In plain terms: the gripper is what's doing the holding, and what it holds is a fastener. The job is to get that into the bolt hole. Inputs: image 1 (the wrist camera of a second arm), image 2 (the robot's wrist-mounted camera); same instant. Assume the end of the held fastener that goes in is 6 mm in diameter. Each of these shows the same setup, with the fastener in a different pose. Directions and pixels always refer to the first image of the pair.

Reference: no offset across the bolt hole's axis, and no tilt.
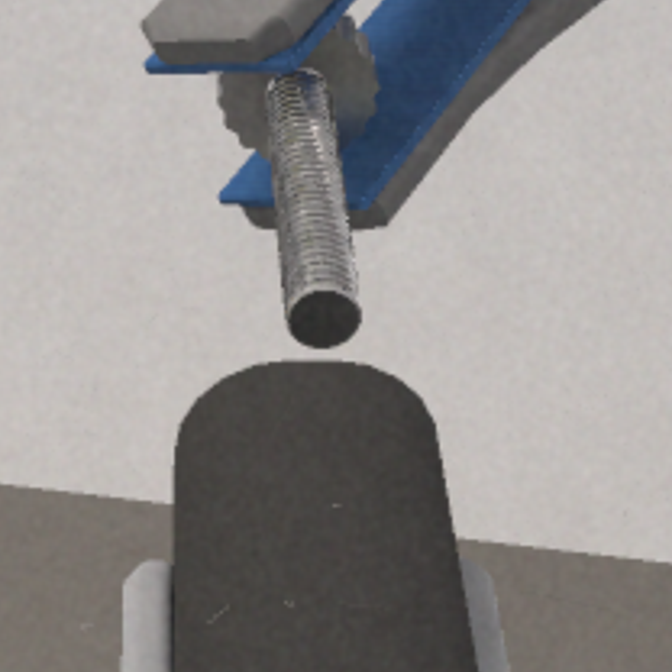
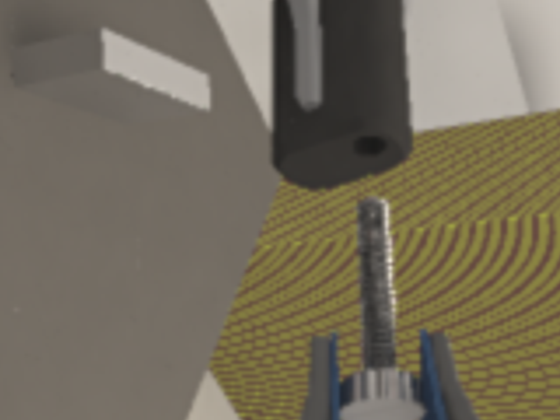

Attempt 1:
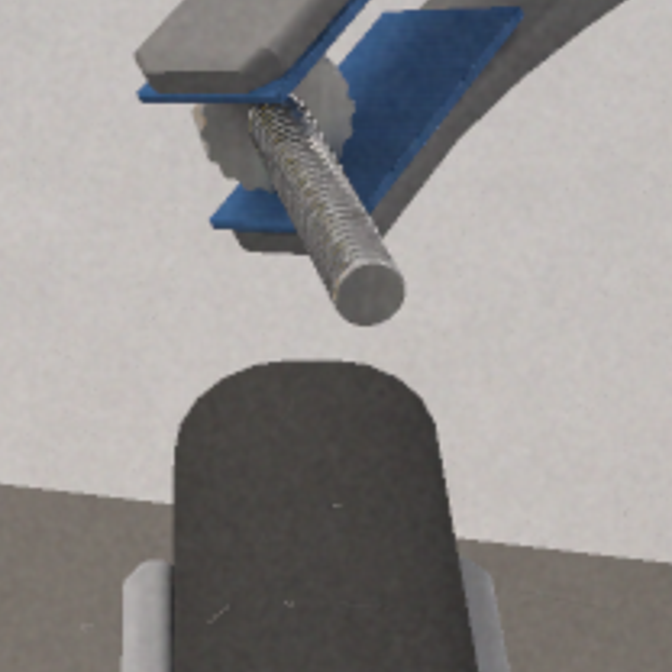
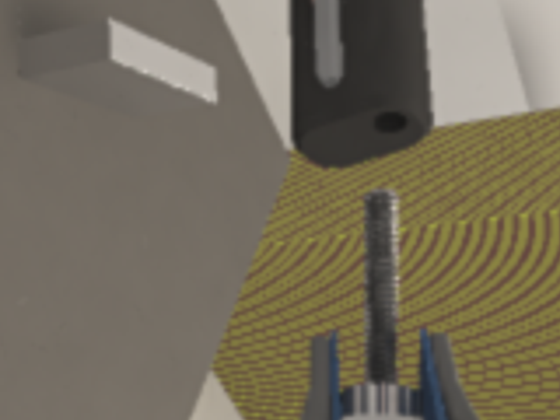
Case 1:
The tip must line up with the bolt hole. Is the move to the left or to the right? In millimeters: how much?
left, 3.8 mm
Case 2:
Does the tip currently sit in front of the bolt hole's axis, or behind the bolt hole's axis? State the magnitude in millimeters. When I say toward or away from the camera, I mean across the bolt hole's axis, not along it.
behind, 1.5 mm
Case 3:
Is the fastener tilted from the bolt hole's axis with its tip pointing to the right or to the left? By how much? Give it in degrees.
right, 9.7°
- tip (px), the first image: (370, 294)
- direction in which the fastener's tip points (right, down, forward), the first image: [0.24, 0.42, -0.87]

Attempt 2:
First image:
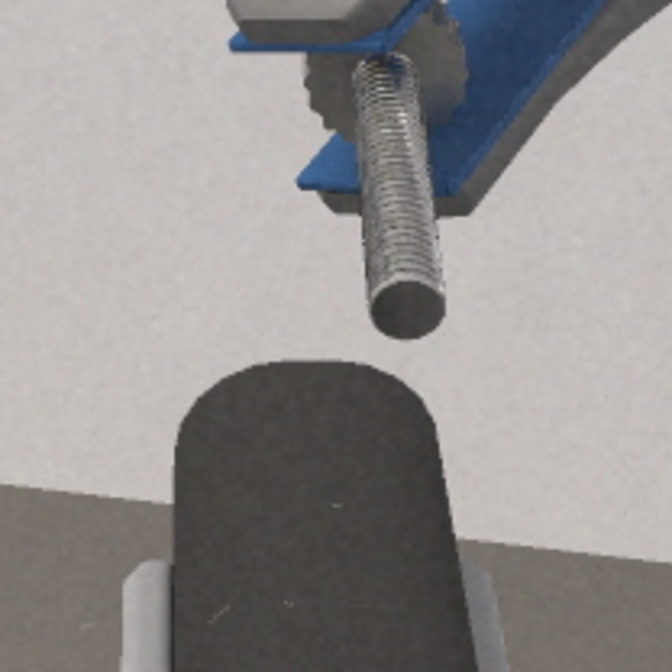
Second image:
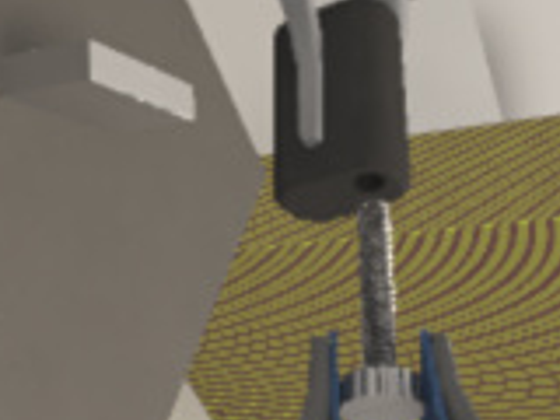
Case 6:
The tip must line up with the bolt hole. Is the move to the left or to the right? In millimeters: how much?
left, 6.3 mm
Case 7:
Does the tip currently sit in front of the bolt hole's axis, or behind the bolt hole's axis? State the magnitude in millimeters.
in front, 1.9 mm
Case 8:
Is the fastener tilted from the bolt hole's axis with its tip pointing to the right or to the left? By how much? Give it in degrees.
left, 2.4°
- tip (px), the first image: (407, 310)
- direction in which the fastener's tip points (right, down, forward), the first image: [0.04, 0.54, -0.84]

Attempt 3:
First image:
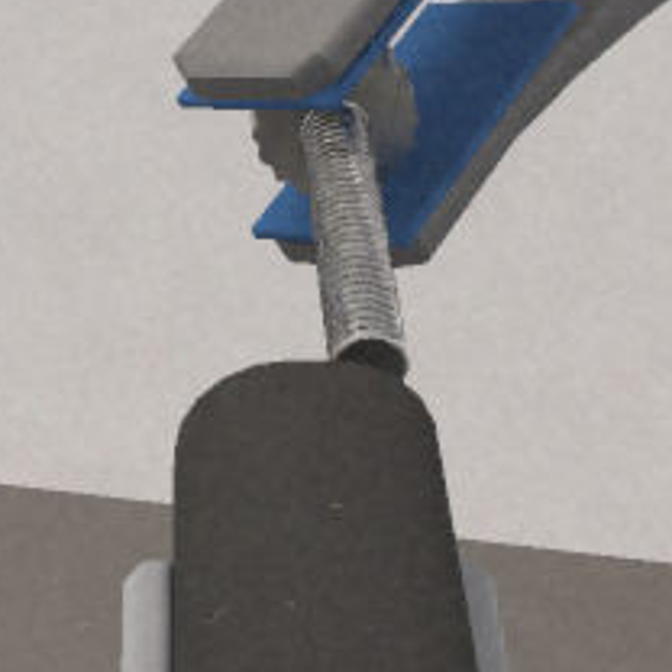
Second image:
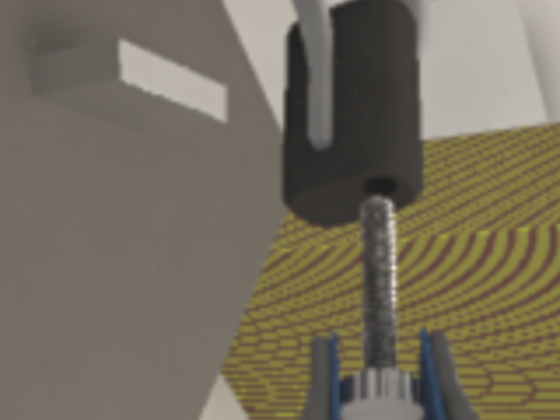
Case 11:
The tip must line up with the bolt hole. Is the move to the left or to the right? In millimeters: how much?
left, 2.9 mm
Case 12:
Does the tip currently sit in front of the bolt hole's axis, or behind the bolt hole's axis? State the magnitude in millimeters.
in front, 0.2 mm
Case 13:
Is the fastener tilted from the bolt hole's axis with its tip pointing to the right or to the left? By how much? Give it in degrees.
0.0°
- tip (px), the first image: (369, 368)
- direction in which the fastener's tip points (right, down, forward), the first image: [0.09, 0.53, -0.84]

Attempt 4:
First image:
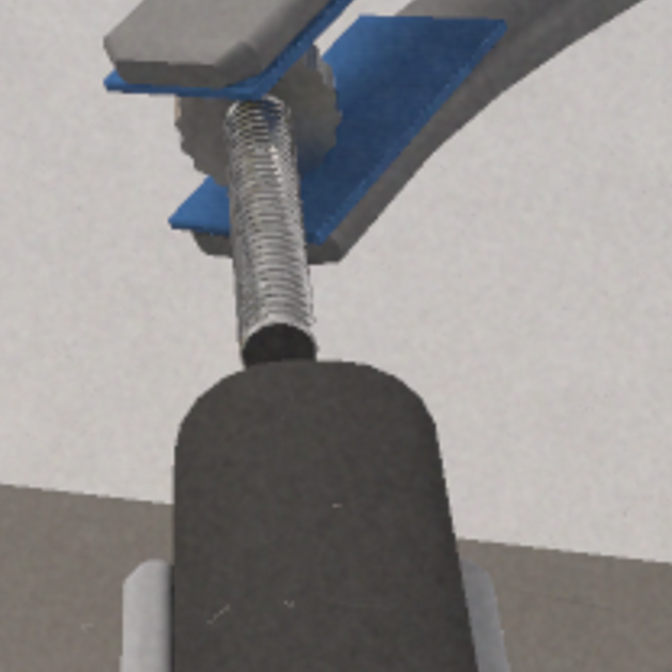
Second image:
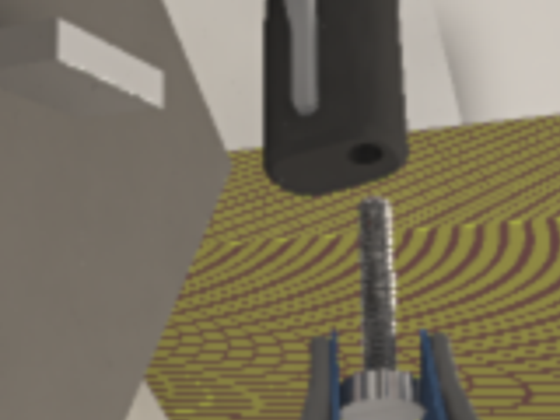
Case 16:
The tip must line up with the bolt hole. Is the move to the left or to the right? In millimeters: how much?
right, 3.6 mm
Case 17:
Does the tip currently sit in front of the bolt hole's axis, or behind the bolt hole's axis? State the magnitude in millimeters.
in front, 0.3 mm
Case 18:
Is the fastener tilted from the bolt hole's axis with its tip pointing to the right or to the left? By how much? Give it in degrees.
right, 0.2°
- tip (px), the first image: (278, 353)
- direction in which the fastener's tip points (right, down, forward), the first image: [0.09, 0.52, -0.85]

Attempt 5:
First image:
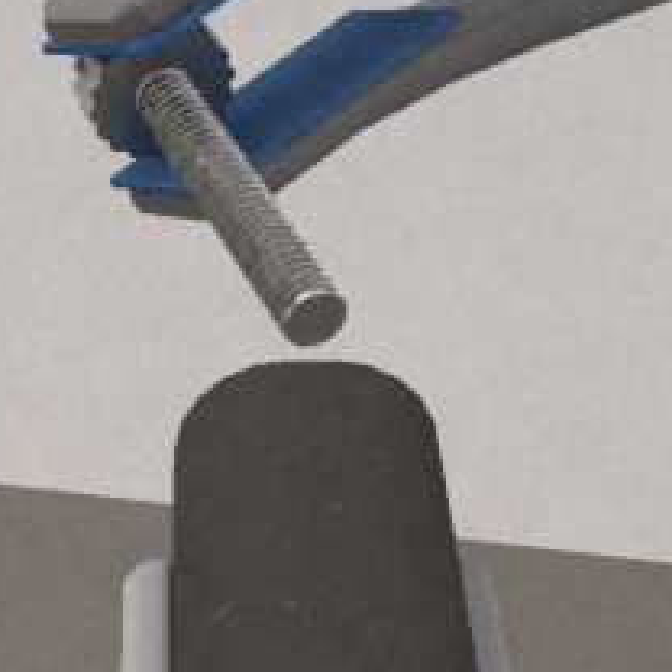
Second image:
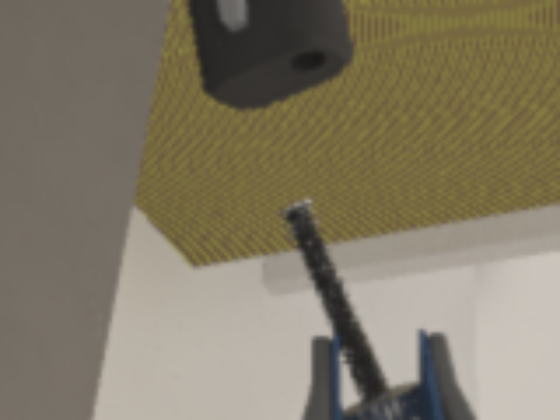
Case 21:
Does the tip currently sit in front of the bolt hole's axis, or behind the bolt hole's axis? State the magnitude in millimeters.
behind, 7.7 mm
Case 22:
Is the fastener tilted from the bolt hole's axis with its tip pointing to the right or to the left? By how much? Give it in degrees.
right, 19.5°
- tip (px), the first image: (316, 320)
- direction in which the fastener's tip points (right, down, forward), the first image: [0.42, 0.56, -0.71]
